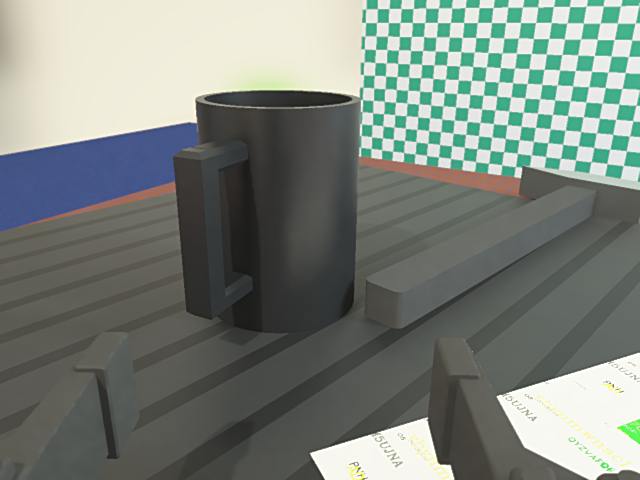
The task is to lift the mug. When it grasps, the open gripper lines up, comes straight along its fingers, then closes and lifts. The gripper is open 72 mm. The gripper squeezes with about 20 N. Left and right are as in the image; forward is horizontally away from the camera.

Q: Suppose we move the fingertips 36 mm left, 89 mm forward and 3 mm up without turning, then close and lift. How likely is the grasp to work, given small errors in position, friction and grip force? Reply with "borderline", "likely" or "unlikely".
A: likely

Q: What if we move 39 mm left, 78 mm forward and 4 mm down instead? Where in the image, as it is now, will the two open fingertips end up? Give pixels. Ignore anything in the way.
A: (97, 262) and (286, 265)

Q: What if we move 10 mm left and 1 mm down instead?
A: (92, 378) and (387, 384)
